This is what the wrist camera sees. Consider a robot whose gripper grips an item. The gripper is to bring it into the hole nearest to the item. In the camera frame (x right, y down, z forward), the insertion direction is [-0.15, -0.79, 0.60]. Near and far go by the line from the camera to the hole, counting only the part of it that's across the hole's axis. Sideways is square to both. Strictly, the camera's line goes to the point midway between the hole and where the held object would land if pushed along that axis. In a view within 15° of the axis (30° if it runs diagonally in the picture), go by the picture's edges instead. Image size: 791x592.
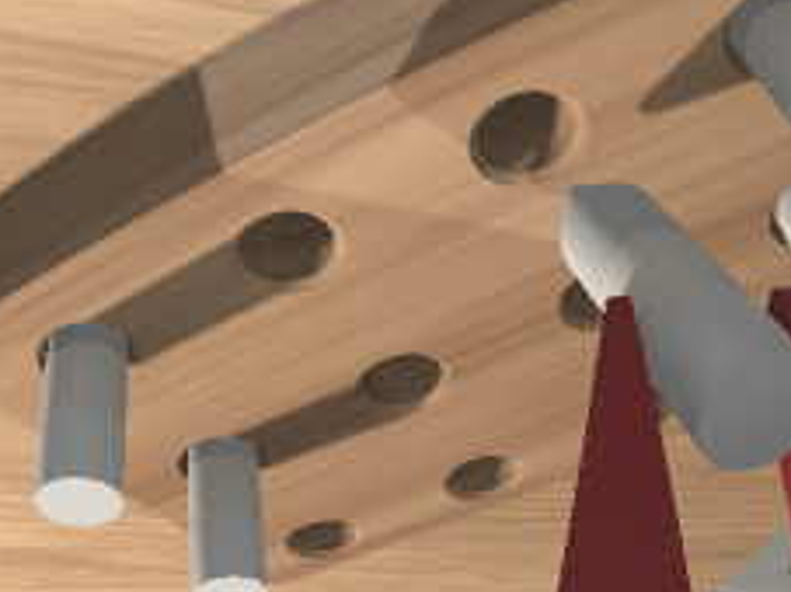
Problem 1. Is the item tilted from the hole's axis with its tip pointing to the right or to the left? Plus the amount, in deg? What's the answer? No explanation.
left, 9 deg

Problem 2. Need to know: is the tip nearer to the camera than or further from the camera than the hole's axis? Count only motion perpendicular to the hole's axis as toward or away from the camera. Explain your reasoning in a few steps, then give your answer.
Tip at [578, 195], hole at [529, 139]
Gap along the axis ≈ 11.7 mm
Pushed straight in, it lands at [557, 148]
Its miss has a component of 19.1 px further from the camera
Scale that way ≈ 4.85 px/mm
Offset = 19.1 / 4.85 = 3.9 mm
Answer: further

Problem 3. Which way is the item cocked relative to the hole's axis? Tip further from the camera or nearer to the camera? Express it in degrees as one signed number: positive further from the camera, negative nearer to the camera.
15
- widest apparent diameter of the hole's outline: 103 px
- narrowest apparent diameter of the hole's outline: 79 px
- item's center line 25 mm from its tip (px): [645, 272]
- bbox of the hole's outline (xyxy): [478, 97, 579, 179]
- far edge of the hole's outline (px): [544, 174]
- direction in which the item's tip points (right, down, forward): [-0.18, -0.57, 0.80]
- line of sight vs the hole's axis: 40 deg
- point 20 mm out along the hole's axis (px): [564, 224]
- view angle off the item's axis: 31 deg
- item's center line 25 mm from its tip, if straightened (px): [630, 319]
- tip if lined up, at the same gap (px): [549, 187]
